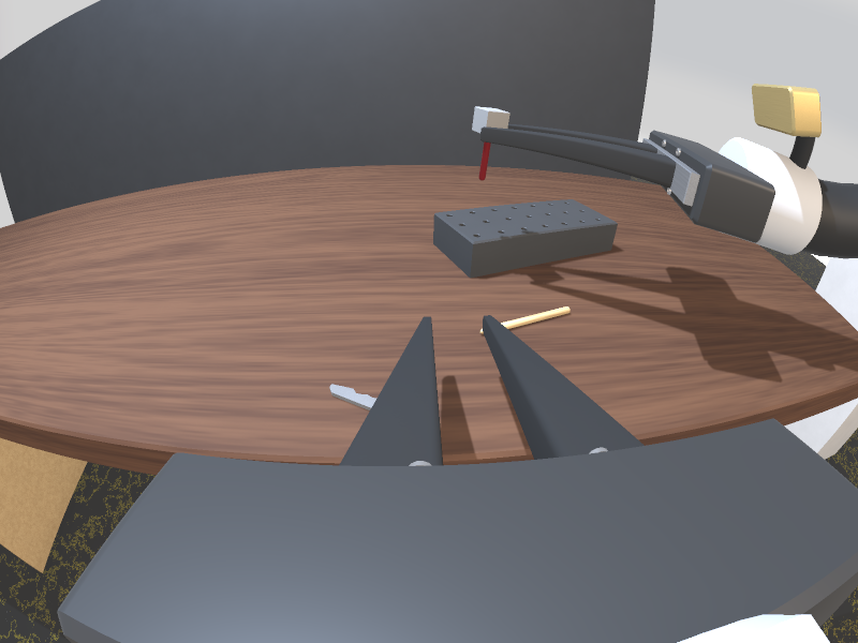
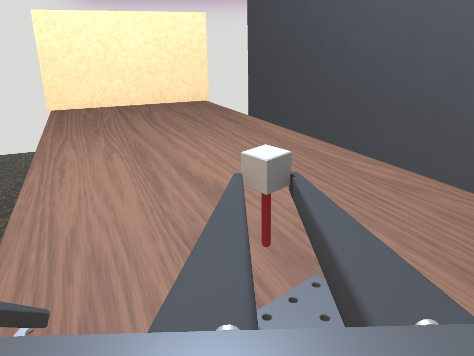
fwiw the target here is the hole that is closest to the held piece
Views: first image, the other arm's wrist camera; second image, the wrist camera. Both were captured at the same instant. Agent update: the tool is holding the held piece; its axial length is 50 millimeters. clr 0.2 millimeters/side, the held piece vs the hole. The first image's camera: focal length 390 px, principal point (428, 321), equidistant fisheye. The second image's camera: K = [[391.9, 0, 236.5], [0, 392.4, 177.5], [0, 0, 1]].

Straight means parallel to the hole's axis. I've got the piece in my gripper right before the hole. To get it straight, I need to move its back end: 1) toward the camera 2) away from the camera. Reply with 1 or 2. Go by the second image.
2
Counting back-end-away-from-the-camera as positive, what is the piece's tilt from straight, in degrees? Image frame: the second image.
-4 degrees
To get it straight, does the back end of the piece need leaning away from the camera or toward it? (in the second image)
Away from the camera
